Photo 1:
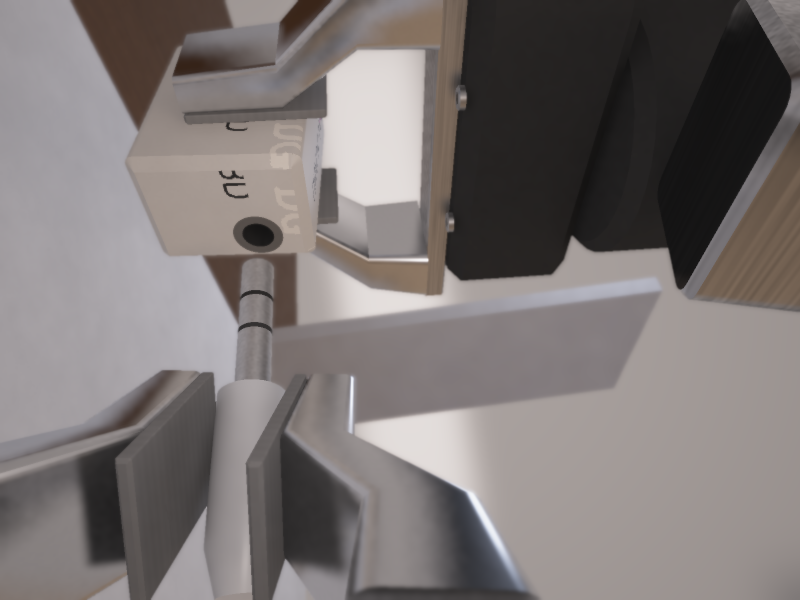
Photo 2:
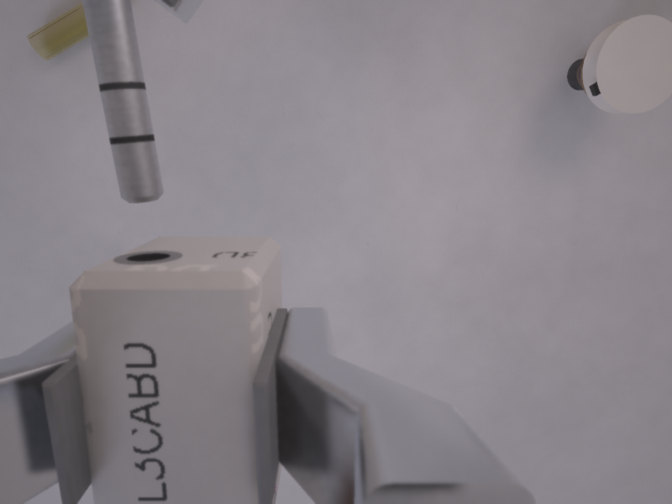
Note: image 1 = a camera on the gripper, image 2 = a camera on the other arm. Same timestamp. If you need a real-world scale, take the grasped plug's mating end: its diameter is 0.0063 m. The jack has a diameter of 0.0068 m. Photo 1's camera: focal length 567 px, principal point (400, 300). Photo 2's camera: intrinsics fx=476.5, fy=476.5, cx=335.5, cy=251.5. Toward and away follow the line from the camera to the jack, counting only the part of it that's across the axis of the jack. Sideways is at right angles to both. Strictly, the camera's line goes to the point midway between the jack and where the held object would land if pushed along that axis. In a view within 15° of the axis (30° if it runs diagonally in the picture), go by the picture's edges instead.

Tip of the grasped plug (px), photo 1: (258, 264)
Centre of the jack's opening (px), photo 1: (258, 235)
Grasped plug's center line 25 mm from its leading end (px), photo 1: (253, 370)
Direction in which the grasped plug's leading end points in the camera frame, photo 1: [-0.11, -0.80, 0.59]
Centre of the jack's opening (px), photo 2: (148, 257)
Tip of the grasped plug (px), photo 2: (143, 200)
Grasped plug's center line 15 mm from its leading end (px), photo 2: (125, 101)
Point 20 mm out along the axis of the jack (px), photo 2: (138, 132)
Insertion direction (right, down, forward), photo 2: [0.00, 0.98, 0.20]
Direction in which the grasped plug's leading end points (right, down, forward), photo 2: [0.08, 0.96, 0.27]
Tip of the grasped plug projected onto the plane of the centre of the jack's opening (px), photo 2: (148, 258)
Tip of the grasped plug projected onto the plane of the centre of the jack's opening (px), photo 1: (263, 233)
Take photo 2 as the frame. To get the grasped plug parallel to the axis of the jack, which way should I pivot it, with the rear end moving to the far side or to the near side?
Far side
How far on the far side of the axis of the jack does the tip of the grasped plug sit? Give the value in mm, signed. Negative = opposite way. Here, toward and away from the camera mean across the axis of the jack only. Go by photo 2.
-1.3
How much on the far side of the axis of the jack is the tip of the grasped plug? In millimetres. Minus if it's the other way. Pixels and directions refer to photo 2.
-1.3
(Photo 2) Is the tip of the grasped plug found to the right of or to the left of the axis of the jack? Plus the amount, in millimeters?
0.1 mm left
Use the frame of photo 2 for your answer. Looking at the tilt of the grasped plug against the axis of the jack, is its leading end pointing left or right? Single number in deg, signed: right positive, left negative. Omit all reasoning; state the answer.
5.6
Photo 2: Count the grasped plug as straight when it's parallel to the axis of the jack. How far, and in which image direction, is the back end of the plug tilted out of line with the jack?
5.6° to the left
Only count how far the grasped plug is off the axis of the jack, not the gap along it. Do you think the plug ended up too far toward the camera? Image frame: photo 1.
Yes
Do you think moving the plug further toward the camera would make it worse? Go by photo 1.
Yes
